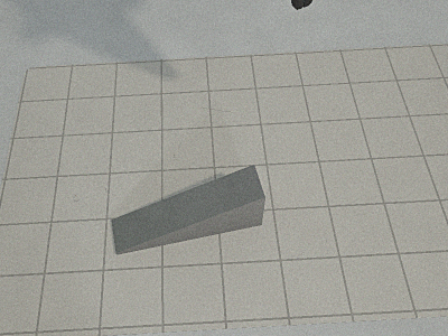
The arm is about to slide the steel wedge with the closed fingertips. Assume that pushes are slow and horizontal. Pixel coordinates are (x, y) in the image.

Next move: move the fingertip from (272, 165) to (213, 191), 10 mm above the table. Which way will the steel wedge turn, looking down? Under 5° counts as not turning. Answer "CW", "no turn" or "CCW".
no turn
